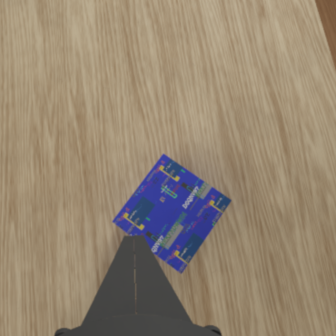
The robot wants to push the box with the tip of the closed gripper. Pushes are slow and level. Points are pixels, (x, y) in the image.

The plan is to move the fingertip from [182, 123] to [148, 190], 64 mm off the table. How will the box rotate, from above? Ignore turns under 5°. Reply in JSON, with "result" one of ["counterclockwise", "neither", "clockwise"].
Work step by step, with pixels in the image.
In the image, it goes mostly down.
The center of mass is at [166, 214]. Projected to the push's height, it's at [171, 211].
The push's line passes left of the center of mass.
Pushing down, left of the center of mass, turns it counterclockwise.
Answer: {"result": "counterclockwise"}
